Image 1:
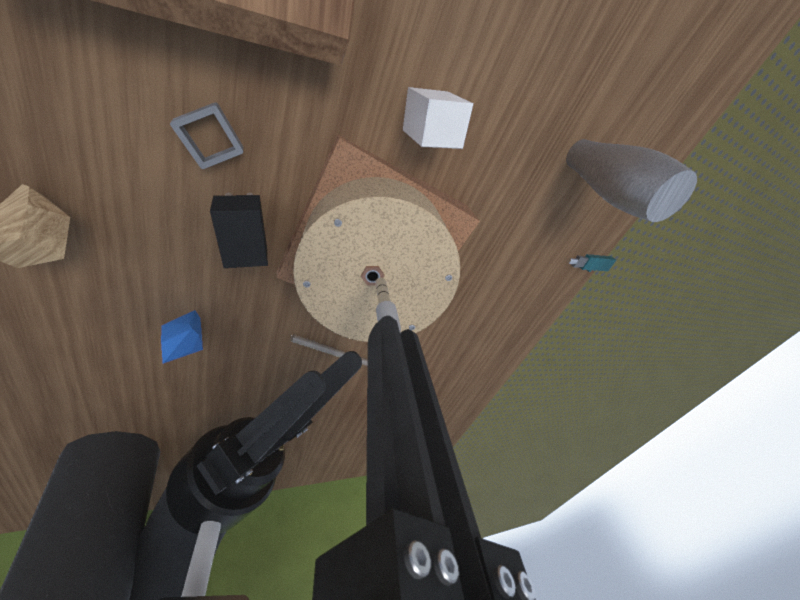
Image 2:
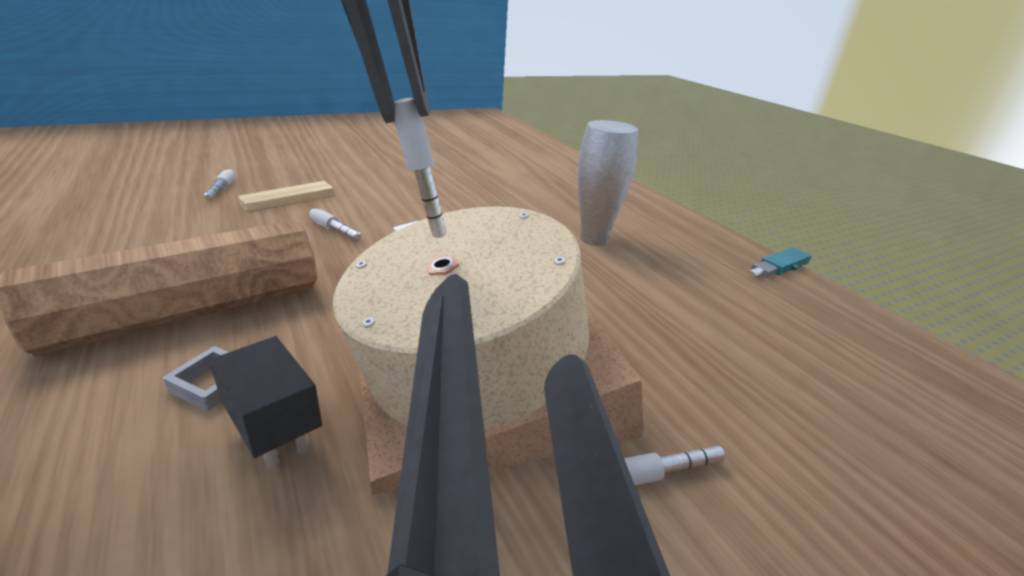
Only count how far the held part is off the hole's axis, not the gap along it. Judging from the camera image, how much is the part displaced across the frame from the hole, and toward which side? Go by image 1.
4 mm toward the right
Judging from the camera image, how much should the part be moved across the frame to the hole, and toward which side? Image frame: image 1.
4 mm toward the left
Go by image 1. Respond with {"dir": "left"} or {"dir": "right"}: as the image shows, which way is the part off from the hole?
{"dir": "right"}
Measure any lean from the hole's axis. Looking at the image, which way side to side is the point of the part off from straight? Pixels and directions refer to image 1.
Left
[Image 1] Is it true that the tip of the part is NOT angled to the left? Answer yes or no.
no
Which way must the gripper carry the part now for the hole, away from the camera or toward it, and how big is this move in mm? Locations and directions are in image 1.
Away from the camera, 2 mm.
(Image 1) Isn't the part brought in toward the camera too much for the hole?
Yes
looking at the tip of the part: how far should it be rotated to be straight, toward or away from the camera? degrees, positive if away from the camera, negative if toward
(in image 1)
-2°
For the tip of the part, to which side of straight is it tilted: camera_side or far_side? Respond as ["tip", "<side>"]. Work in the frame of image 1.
["tip", "far_side"]
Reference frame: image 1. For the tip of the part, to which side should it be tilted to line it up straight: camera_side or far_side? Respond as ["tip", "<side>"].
["tip", "camera_side"]
